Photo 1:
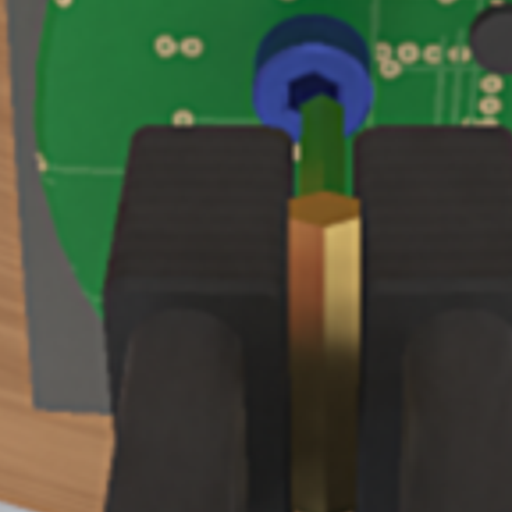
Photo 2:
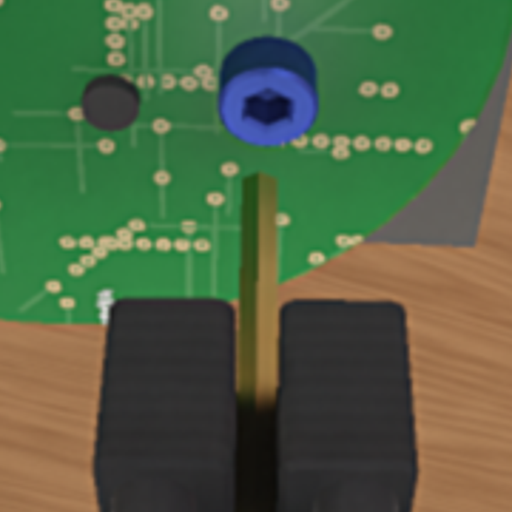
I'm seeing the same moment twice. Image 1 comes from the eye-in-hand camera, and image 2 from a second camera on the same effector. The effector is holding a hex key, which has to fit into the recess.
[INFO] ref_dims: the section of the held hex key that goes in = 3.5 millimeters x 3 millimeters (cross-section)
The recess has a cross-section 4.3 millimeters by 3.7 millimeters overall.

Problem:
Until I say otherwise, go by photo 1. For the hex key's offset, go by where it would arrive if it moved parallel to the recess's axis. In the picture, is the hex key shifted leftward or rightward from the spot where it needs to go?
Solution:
It's shifted rightward.

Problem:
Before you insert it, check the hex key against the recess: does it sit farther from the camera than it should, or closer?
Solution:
Closer

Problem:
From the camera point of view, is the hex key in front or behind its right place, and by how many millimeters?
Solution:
In front, 2.7 mm

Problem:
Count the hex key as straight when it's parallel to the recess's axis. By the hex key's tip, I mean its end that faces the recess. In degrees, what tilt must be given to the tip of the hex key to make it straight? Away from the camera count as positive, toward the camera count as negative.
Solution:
-7°
